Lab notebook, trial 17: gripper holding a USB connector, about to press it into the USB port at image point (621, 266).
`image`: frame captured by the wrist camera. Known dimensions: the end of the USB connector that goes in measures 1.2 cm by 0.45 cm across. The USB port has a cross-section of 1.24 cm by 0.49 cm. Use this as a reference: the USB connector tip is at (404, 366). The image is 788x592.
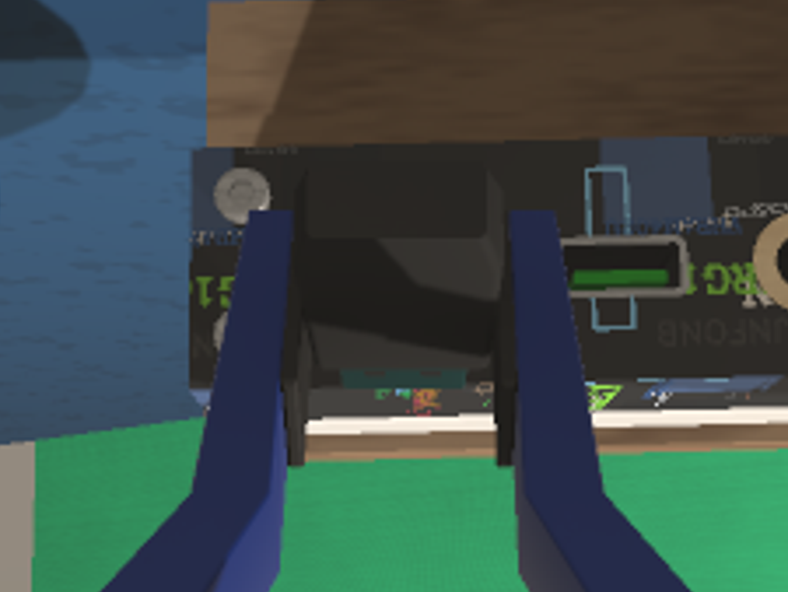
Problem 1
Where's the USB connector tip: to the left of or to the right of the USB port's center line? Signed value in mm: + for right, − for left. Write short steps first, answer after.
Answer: Leading end at (404, 366), USB port at (621, 266)
Gap along the axis ≈ 6.7 mm
Pushed straight in, it lands at (404, 376)
Its miss has a component of 218.2 px left
Scale that way ≈ 9.73 px/mm
Offset = 218.2 / 9.73 = 22.4 mm
=> -22.4

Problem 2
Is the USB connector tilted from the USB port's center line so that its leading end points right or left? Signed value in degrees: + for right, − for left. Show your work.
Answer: Leading end at (404, 366)
30 mm back along its center line: (399, 268)
If it were straight, that would be at (402, 305)
The difference has a component of 3.3 px left
At about 12.45 px/mm, that's 3.3 / 12.45 = 0.3 mm
Its rear end leans asin(0.3 / 30) = 1° that way, so its leading end points right
=> 1

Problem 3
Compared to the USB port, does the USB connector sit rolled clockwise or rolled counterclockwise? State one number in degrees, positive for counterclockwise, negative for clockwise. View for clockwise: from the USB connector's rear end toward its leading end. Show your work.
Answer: Across its leading end, its midline runs from (342, 366) to (465, 366)
Matched to the USB port, that would run from (342, 367) to (465, 364)
So it's rolled about 2° clockwise
=> -2

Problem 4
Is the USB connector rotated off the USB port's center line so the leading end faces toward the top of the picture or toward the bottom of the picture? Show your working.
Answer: Leading end at (404, 366)
30 mm back along its center line: (399, 268)
If it were straight, that would be at (402, 305)
The difference has a component of 38.1 px toward the top of the picture
At about 12.18 px/mm, that's 38.1 / 12.18 = 3.1 mm
Its rear end leans asin(3.1 / 30) = 6° that way, so its leading end points toward the bottom of the picture
=> down

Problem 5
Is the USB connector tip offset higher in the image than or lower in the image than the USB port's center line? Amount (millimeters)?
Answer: lower, 11.5 mm

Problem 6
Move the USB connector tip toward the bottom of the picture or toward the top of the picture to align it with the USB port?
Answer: up
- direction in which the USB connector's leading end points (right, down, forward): [0.00, 0.34, 0.94]
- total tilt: 6 degrees
